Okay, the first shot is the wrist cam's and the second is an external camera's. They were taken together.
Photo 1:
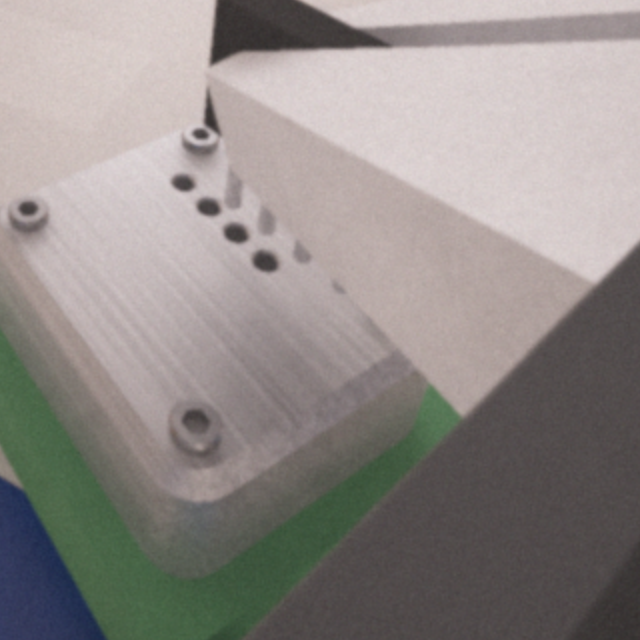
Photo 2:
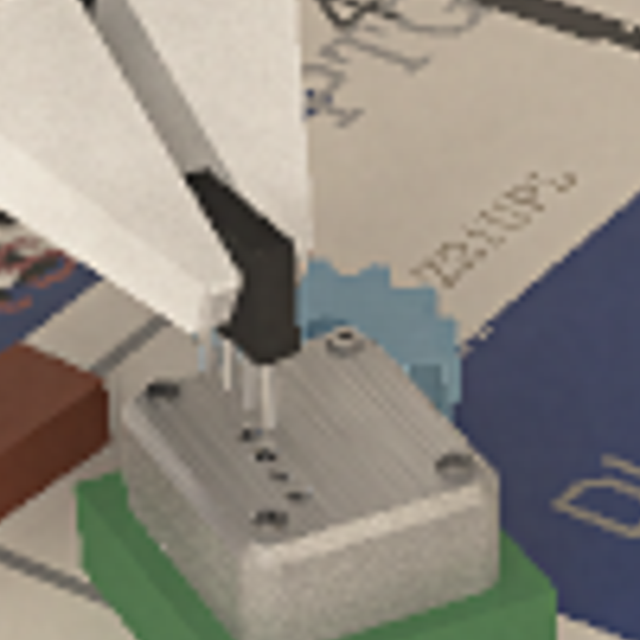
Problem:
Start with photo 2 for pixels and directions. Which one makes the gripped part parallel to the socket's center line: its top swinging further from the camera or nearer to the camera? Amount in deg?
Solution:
0.0°

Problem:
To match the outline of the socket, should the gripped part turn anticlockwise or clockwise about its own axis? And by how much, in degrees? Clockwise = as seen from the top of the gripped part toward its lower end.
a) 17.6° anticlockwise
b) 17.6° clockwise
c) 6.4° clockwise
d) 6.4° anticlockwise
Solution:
c

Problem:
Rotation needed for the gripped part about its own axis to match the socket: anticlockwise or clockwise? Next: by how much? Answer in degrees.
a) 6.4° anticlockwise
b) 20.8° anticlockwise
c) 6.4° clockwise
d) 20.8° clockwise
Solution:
c

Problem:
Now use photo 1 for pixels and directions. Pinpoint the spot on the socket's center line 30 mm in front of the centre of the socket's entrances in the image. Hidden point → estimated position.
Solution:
[248, 10]

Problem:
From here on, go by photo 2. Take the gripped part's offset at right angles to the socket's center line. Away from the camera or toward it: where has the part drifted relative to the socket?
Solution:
Away from it

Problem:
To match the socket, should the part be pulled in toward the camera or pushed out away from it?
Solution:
Pulled in

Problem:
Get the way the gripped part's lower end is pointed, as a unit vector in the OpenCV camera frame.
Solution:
[0.00, 0.73, 0.69]

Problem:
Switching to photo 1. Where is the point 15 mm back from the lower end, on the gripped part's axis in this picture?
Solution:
[303, 138]

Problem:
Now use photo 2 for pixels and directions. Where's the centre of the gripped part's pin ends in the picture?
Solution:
[239, 395]

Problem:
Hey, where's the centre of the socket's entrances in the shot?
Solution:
[273, 463]

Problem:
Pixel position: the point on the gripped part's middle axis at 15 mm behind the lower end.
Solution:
[234, 298]

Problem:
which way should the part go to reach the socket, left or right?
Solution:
right

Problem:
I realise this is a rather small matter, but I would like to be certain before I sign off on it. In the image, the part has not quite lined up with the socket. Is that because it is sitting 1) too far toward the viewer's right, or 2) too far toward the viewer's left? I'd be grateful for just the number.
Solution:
2

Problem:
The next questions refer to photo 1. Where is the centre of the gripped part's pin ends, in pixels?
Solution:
[283, 242]

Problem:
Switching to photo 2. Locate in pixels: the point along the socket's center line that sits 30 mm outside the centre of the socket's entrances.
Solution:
[264, 266]

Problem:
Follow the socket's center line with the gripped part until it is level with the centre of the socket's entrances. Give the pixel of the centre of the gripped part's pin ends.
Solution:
[241, 426]

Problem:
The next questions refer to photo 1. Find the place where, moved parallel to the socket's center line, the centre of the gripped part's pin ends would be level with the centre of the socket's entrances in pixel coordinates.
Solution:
[278, 272]

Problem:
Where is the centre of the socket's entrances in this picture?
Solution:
[222, 219]

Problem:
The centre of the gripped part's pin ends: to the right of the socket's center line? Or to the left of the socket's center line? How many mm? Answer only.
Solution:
7.2 mm right

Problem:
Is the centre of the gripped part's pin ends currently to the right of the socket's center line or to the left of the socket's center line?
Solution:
Right
